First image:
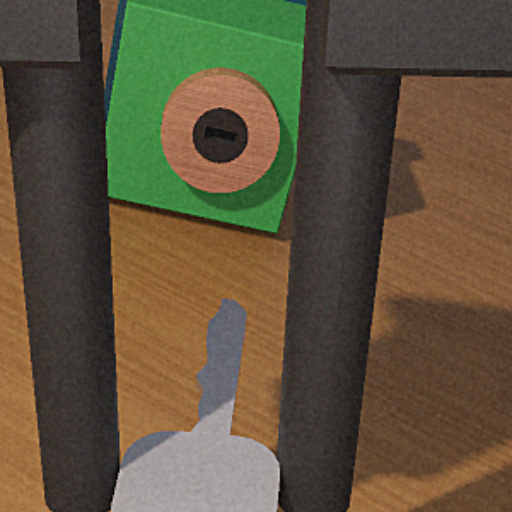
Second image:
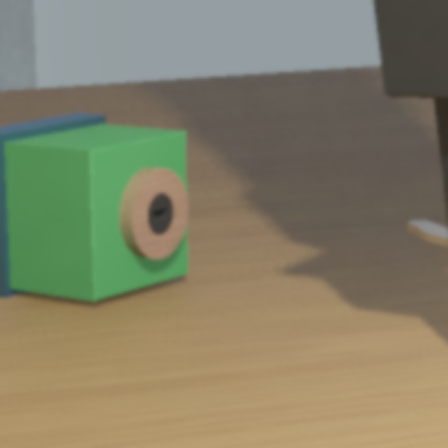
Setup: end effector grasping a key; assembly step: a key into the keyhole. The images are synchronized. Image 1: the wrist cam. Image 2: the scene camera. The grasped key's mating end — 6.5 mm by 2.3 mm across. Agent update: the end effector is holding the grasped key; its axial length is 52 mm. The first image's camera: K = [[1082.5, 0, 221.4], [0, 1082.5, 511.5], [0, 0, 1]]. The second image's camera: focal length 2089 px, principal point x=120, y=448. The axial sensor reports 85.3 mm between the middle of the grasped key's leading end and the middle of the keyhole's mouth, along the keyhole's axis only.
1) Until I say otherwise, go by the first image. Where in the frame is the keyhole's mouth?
x=220, y=136
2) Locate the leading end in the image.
x=228, y=304
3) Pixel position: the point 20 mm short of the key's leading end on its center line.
x=214, y=390
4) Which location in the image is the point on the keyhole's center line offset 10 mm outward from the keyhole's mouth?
x=220, y=153
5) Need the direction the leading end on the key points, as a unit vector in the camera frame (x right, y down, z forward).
[0.11, -0.75, 0.65]
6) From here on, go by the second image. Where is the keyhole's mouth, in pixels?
x=160, y=214
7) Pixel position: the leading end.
x=410, y=225
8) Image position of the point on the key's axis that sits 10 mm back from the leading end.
x=440, y=236
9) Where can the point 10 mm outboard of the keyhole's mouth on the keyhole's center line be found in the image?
x=187, y=217
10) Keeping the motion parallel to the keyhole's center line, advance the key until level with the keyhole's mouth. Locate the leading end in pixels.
x=159, y=198
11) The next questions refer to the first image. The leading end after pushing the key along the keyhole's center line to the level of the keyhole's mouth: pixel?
x=224, y=114
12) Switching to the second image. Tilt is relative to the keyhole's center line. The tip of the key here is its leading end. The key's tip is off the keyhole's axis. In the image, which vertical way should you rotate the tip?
Down
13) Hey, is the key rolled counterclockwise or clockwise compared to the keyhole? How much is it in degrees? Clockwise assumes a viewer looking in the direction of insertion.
11.8 deg counterclockwise
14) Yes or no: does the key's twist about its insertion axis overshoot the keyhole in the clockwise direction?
No
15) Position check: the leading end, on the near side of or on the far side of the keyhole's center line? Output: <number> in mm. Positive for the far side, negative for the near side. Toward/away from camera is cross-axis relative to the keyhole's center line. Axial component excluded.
-1
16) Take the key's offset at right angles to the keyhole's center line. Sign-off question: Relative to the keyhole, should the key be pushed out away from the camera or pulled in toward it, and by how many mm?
Out away from the camera, 1 mm
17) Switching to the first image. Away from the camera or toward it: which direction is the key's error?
Toward the camera.
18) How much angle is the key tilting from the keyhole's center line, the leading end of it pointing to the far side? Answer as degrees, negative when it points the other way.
-9.4
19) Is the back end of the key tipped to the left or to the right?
left
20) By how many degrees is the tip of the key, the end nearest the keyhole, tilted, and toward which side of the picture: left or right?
6.5° to the right
